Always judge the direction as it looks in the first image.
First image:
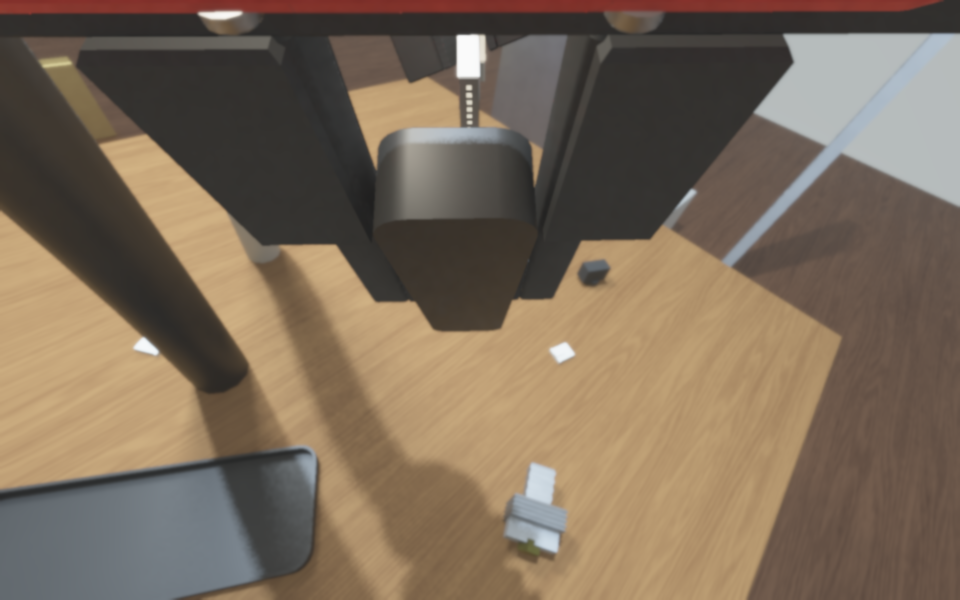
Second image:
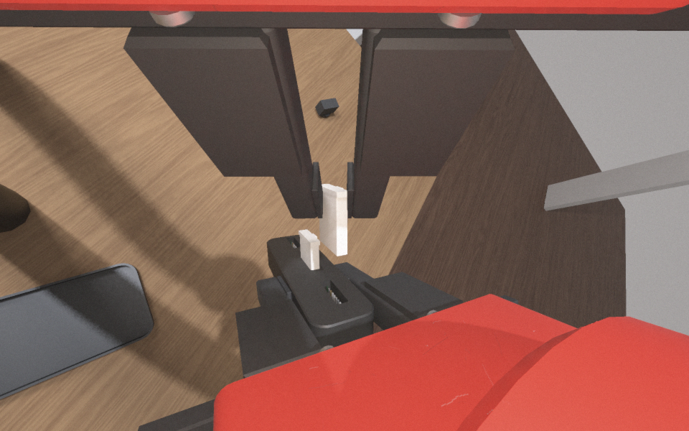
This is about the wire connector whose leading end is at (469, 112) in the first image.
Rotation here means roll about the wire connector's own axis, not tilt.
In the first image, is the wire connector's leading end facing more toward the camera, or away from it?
Toward

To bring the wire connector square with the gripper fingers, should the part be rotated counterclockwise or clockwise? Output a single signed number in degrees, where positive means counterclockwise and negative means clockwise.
+24.7

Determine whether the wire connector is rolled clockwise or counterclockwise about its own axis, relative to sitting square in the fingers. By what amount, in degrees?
24.7° clockwise
